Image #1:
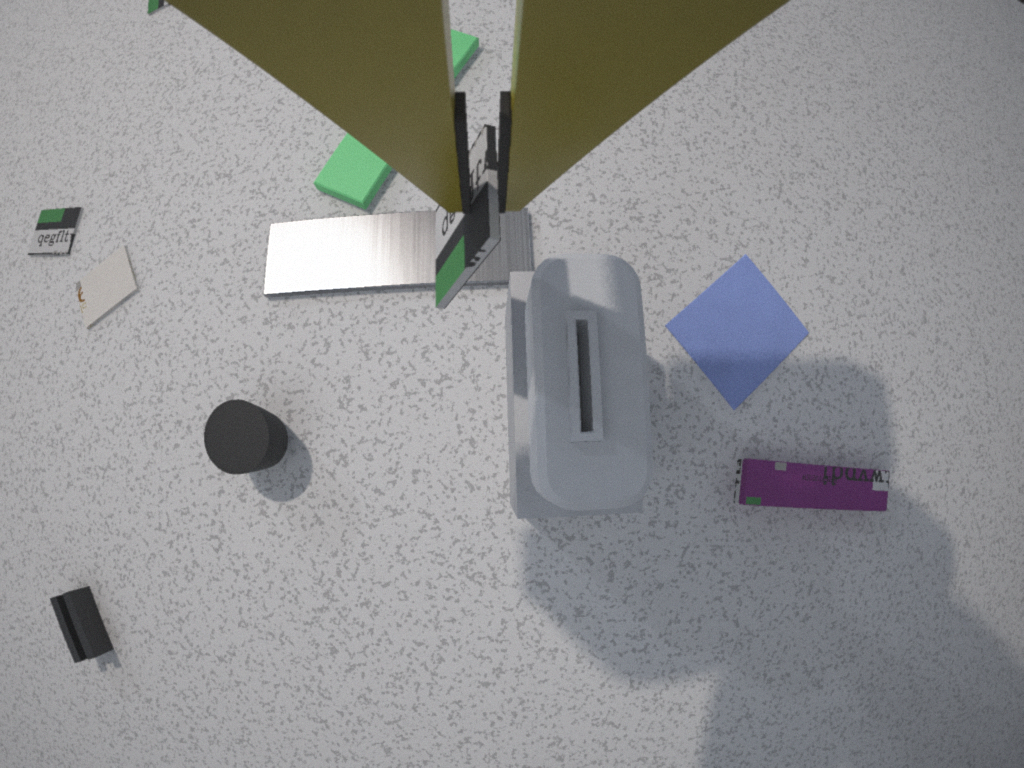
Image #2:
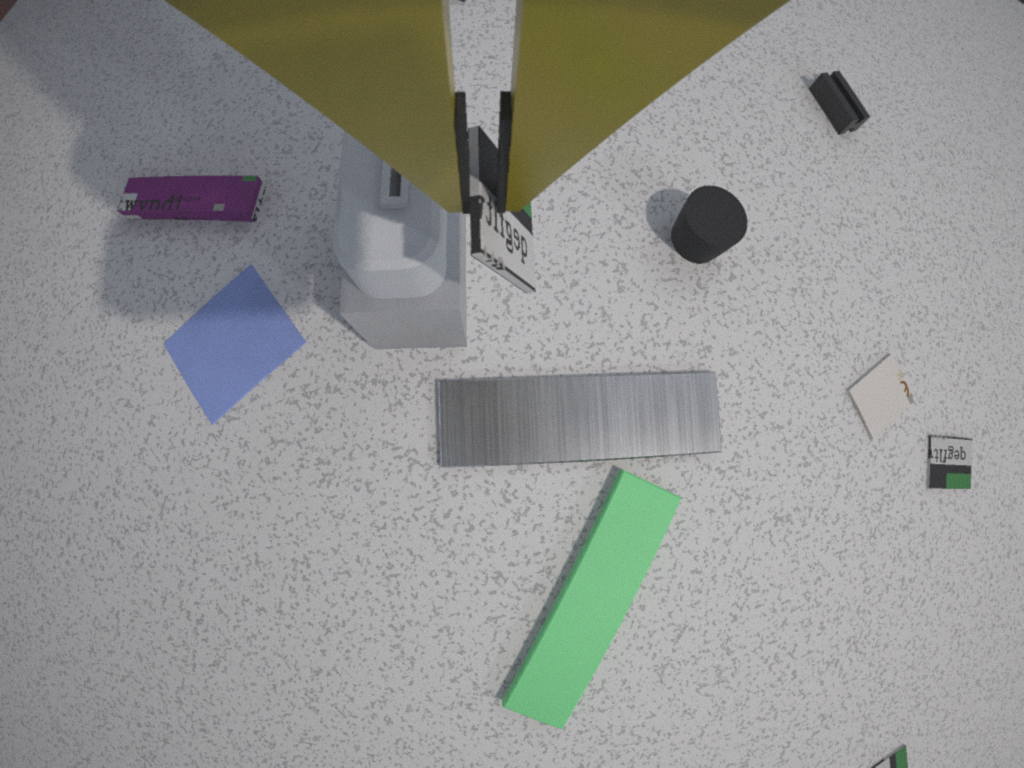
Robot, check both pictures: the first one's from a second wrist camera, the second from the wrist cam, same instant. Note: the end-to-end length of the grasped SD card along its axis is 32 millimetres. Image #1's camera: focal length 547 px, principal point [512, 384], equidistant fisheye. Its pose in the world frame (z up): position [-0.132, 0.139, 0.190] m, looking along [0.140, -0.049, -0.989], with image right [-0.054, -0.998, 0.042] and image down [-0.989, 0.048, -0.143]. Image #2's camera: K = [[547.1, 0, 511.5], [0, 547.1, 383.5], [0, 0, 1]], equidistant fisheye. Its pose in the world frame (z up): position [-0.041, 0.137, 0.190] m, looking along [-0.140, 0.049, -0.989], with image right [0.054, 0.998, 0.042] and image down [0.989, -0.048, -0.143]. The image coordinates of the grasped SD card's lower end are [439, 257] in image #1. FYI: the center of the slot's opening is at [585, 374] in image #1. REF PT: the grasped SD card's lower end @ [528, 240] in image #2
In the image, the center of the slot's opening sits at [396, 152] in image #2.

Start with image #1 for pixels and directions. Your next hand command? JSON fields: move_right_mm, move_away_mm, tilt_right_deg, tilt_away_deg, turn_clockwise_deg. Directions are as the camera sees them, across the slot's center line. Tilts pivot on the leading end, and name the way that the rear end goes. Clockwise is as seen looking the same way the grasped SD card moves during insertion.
{"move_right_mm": 34.9, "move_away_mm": -20.1, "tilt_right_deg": -19, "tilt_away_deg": -9, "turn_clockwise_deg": 0}
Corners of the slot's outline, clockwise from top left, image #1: [576, 319], [587, 319], [593, 431], [581, 431]
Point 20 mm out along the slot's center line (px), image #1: [604, 356]
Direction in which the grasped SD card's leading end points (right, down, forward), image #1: [-0.39, 0.23, 0.89]
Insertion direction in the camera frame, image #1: [-0.04, 0.14, 0.99]
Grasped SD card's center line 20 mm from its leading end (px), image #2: [498, 210]
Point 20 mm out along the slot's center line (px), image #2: [383, 104]
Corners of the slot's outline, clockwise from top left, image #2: [394, 113], [405, 112], [399, 195], [388, 196]
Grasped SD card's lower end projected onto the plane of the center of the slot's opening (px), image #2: [527, 245]
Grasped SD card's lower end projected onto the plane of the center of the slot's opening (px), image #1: [440, 262]
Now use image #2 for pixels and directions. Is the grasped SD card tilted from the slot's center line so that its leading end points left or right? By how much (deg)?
Right, 21°
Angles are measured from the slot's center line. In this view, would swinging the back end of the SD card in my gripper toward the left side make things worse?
Yes
